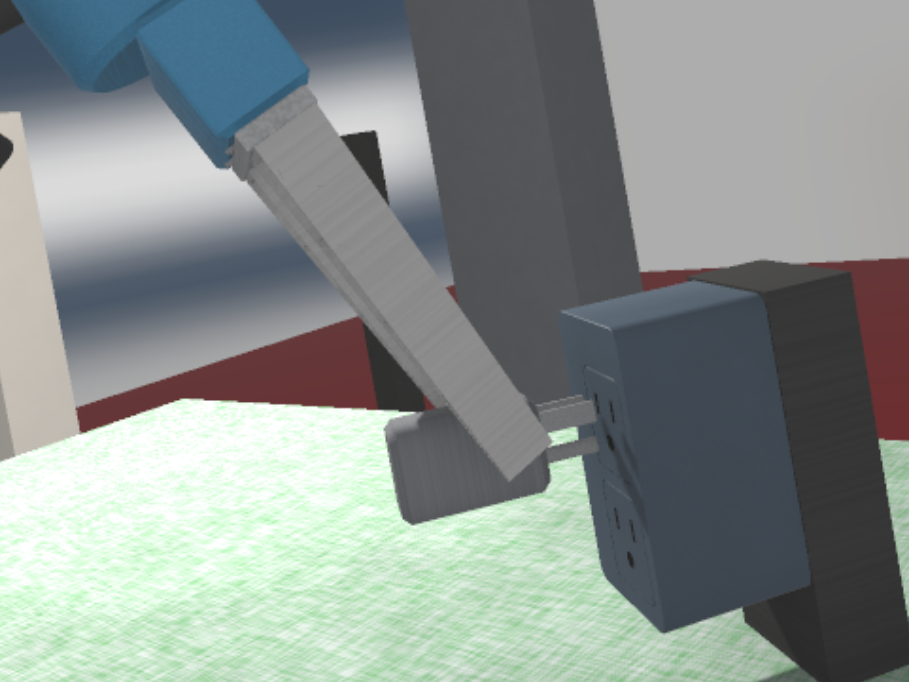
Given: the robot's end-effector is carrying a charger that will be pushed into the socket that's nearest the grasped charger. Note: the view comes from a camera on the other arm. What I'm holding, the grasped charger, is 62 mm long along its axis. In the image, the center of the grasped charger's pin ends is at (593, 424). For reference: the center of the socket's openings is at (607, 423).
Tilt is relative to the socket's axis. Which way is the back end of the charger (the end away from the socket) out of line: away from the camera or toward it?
Away from the camera
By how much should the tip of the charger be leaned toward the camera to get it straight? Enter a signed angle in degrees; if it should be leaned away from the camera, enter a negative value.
-5°
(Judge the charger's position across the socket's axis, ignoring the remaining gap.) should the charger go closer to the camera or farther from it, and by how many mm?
closer to the camera, 4 mm
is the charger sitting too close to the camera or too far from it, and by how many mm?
too far from the camera, 4 mm
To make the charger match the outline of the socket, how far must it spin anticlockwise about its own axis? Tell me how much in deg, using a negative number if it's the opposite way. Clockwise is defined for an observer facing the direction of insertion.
-5
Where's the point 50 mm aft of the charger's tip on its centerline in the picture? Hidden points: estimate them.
(432, 462)
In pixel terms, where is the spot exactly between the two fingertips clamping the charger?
(514, 451)
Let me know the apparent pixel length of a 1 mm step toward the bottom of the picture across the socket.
3.4
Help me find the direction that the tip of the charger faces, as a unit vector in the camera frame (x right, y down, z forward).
[0.96, -0.18, 0.21]
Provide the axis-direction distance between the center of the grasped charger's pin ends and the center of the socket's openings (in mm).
3 mm
